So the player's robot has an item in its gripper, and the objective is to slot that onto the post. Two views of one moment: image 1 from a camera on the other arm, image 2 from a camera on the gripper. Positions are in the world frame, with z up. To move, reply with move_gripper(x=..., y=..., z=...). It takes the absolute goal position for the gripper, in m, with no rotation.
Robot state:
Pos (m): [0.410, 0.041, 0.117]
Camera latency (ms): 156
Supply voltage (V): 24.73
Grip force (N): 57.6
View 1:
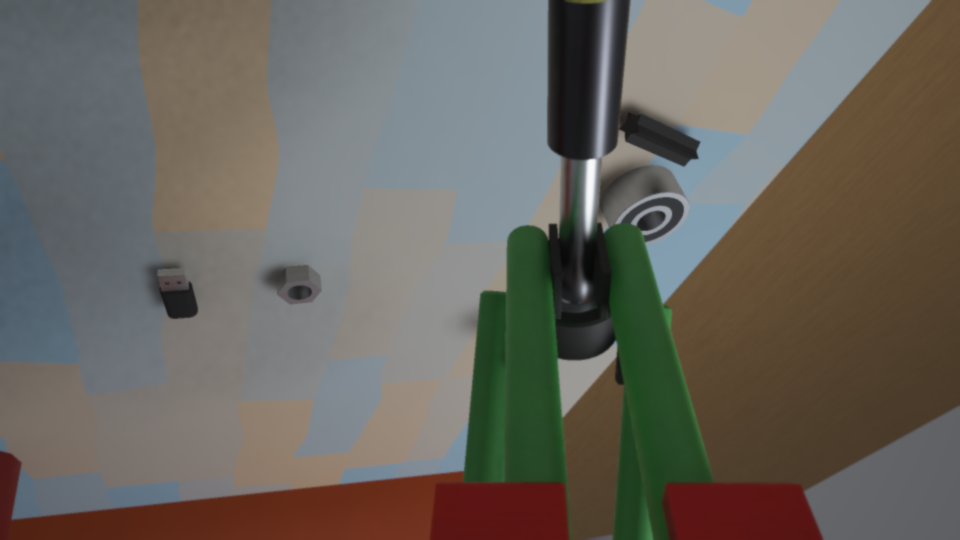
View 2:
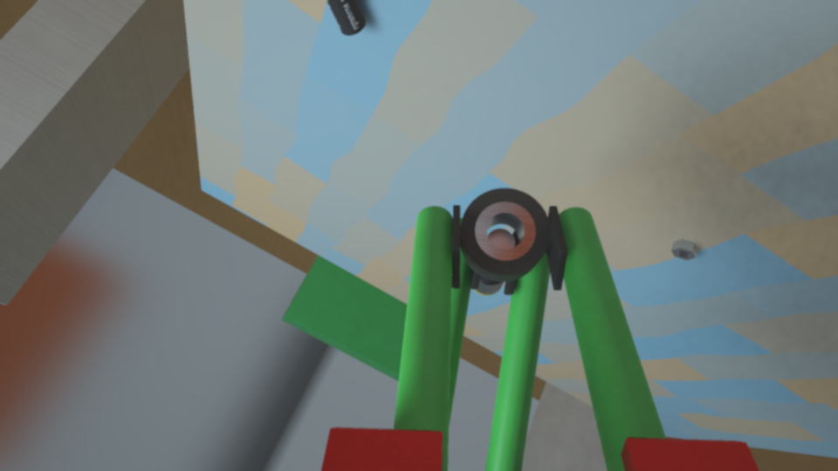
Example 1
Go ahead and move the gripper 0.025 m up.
move_gripper(x=0.410, y=0.041, z=0.142)
